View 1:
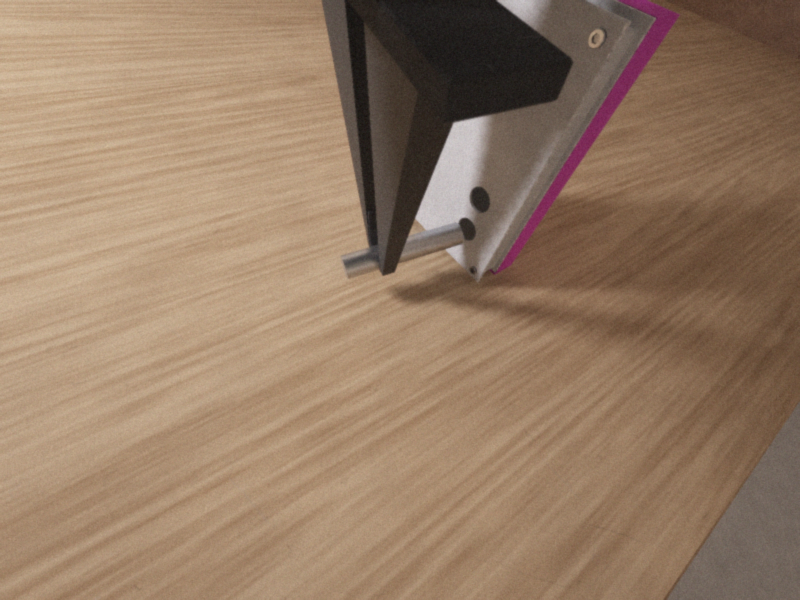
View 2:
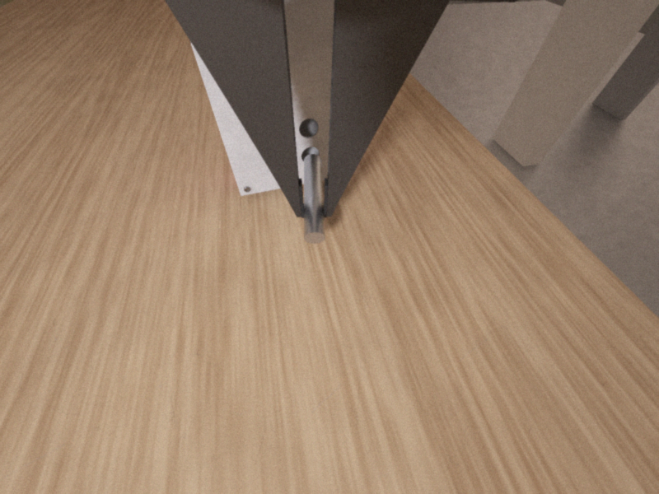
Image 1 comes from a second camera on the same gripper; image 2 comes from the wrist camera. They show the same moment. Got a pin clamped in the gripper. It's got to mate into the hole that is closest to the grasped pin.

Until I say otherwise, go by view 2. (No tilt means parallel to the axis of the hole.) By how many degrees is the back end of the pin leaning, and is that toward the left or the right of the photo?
16°, toward the left.
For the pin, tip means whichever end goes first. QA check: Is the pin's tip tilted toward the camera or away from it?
The tip is tilted 2° toward the camera.
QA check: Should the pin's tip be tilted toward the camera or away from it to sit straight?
The tip should be tilted 2° away from the camera.
